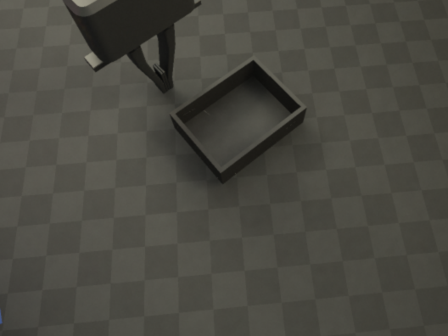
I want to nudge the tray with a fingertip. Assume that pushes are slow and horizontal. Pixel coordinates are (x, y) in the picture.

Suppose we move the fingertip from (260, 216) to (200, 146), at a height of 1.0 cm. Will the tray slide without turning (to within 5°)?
No
